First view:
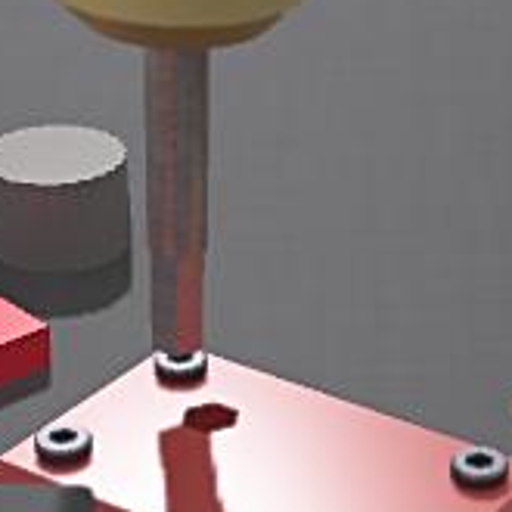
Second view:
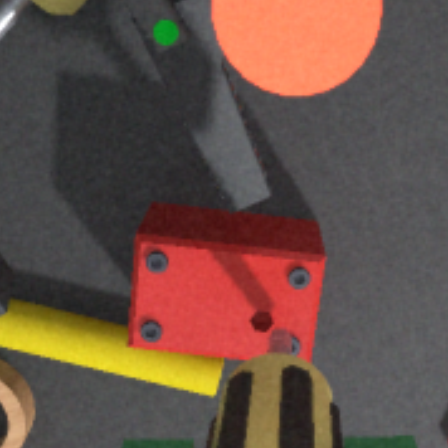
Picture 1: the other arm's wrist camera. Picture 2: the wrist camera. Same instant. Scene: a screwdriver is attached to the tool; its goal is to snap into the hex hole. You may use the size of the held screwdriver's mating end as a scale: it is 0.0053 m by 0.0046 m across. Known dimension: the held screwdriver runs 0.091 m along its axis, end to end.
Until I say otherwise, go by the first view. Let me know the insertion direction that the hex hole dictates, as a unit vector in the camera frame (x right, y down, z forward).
[-0.03, 0.82, 0.57]

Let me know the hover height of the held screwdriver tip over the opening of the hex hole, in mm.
5.5

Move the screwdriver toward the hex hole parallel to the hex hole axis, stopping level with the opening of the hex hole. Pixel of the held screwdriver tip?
(180,397)

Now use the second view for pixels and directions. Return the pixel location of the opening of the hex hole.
(261,321)

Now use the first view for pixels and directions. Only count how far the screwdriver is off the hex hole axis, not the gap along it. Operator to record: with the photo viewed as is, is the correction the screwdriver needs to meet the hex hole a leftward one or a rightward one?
Rightward

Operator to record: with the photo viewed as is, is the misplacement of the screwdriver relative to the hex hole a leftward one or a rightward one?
Leftward

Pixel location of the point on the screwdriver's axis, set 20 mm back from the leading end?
(177,137)

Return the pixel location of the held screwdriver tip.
(177,345)

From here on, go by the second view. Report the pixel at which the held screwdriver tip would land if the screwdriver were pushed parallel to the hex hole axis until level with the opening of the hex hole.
(279,328)

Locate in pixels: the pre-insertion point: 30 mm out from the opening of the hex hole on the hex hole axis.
(261,373)

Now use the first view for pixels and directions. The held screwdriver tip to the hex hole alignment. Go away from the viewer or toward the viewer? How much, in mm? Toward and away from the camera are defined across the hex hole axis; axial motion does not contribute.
3.7 mm toward

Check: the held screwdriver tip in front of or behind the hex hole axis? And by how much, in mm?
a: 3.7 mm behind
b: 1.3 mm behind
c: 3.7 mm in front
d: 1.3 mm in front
a

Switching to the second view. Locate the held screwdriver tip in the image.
(280,337)

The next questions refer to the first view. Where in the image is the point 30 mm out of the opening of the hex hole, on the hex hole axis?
(196,103)

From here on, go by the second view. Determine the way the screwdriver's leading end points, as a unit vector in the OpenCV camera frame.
[0.01, -0.35, 0.94]

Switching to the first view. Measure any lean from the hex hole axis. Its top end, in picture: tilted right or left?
right

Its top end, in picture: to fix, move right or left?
left

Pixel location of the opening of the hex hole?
(210,417)

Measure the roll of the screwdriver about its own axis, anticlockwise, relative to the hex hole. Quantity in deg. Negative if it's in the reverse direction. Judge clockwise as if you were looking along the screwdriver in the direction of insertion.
7

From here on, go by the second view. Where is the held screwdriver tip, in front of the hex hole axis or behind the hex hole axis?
Behind

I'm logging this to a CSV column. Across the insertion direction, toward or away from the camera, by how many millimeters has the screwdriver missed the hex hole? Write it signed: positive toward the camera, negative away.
-1.9
